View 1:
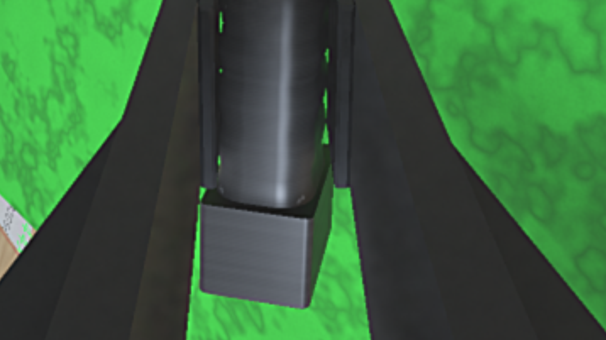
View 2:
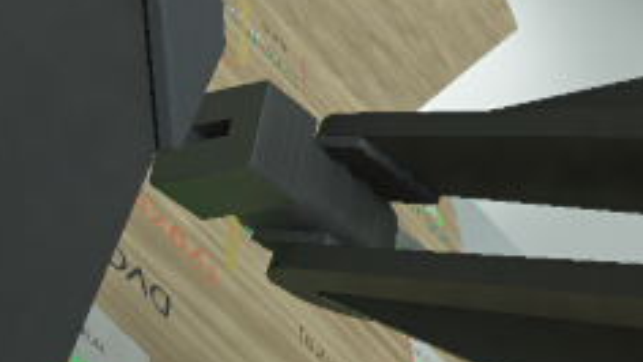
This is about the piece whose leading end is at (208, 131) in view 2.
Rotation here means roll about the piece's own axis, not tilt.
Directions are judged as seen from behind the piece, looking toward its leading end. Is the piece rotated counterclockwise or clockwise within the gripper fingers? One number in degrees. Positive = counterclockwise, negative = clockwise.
-13
